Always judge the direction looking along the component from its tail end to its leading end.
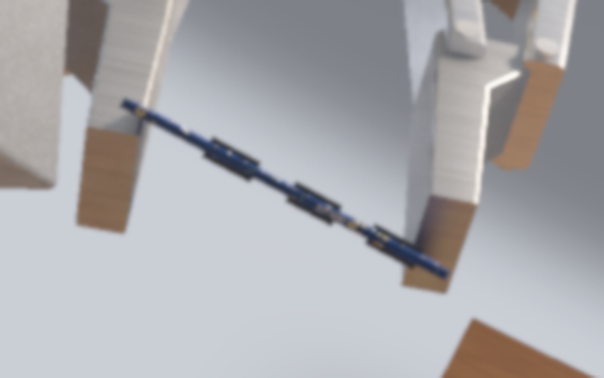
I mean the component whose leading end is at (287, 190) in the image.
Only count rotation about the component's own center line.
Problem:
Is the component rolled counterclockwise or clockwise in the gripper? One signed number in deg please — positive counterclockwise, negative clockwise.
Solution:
17
